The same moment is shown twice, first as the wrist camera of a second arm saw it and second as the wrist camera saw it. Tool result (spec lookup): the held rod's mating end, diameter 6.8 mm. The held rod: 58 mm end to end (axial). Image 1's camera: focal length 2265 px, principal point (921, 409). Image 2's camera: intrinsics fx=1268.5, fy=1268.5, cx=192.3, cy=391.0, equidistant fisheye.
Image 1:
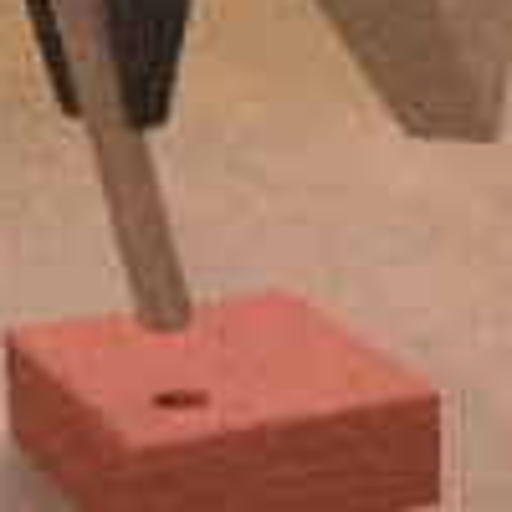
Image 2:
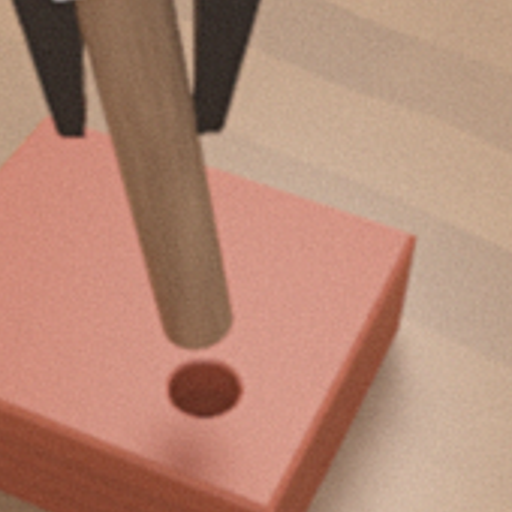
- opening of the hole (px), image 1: (180, 398)
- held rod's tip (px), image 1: (169, 325)
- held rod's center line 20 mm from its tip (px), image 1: (129, 179)
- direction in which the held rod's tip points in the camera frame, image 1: [0.11, 0.90, 0.41]
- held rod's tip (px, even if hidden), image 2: (198, 324)
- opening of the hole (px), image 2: (204, 387)
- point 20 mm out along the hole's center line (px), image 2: (207, 246)
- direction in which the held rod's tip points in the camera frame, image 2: [0.13, 0.51, 0.85]
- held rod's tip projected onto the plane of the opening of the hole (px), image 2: (196, 391)
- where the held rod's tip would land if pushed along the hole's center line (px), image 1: (173, 398)

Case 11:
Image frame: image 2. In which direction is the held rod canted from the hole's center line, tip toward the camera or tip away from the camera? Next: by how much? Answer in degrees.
8° away

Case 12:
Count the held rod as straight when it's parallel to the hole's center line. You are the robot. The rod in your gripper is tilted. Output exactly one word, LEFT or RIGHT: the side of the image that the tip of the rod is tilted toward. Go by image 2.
RIGHT

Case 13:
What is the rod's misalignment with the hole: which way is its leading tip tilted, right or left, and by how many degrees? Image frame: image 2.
Right, 8 degrees

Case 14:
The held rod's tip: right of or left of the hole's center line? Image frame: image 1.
left
